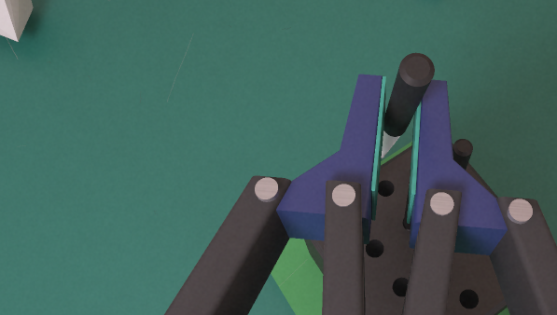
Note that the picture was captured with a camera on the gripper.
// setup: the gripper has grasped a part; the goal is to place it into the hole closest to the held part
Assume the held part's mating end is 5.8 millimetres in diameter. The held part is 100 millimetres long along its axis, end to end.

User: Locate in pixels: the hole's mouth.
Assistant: x=385, y=188
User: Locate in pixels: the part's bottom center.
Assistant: x=382, y=156
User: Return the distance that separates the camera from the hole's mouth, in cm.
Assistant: 23.3 cm
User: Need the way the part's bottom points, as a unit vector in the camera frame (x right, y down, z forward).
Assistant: [-0.06, 0.23, 0.97]
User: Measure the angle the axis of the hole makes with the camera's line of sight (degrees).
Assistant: 21
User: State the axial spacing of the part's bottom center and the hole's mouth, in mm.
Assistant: 35.6
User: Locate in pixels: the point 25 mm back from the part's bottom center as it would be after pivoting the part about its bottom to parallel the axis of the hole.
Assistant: x=383, y=122
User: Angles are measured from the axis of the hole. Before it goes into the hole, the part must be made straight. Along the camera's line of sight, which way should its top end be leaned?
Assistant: Away from the camera
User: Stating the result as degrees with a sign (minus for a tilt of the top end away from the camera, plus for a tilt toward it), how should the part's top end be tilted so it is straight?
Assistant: -15°
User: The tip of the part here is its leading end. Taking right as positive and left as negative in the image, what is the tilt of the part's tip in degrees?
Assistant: -4°
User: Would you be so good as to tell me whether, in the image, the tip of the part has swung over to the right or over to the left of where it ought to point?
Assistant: It has swung 4° over to the left.
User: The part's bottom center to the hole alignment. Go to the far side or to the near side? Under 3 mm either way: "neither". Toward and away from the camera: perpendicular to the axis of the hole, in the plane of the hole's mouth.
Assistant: neither
